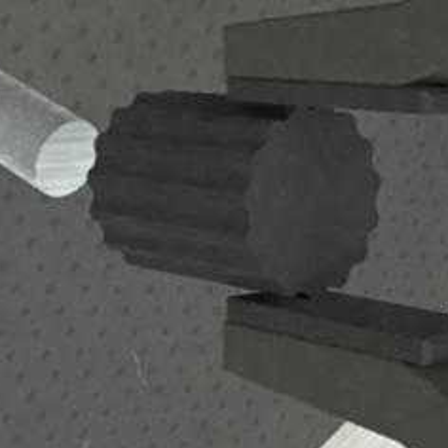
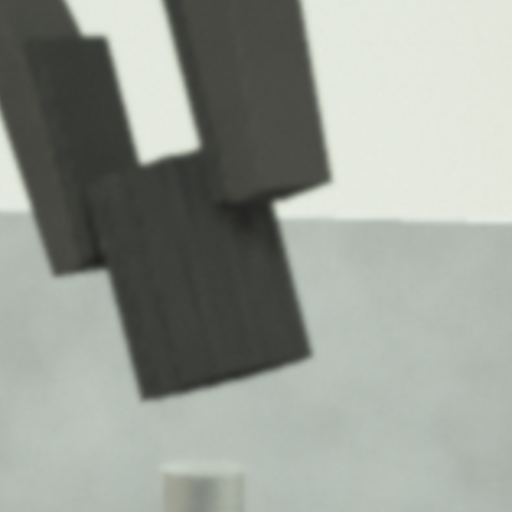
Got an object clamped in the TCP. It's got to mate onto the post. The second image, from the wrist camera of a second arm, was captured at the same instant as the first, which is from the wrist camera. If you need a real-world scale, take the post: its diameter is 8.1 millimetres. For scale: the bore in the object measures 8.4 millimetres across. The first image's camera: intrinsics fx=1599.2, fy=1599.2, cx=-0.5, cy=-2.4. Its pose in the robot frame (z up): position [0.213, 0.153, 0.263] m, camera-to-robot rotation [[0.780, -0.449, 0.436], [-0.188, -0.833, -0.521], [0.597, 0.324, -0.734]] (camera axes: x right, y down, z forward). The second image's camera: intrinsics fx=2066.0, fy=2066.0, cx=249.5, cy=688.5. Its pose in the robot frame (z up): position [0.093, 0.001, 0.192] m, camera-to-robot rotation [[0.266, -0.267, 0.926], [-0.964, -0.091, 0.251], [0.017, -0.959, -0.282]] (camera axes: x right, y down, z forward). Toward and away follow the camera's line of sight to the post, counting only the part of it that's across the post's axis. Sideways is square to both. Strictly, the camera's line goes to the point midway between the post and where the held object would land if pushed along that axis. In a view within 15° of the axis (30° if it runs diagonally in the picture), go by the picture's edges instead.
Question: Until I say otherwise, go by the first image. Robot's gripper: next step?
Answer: Tilt the object's tail end 16° toward the bottom of the picture and 11° further from the camera, pivoting on its leading end. Move the object 2.8 mm toward the bottom of the picture and 3.3 mm nearer to the camera. Then push it straight on.
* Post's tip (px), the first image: (68, 158)
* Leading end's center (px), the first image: (155, 178)
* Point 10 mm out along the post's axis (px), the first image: (135, 201)
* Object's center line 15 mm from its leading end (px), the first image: (268, 194)
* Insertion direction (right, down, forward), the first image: [-0.60, -0.32, 0.73]
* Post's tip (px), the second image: (202, 467)
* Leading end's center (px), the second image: (227, 379)
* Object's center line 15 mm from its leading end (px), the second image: (187, 225)
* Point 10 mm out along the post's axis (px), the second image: (203, 362)
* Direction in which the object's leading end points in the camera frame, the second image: [0.25, 0.96, 0.09]
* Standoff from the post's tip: 8.0 mm
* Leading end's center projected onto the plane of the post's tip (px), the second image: (225, 461)
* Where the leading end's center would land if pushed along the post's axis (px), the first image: (102, 146)
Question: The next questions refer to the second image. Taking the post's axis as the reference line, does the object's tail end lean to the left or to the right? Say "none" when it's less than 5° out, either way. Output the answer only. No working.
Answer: Left
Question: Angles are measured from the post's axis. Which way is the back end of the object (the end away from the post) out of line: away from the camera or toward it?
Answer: Away from the camera
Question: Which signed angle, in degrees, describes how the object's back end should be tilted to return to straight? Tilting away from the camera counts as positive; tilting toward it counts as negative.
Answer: -12°
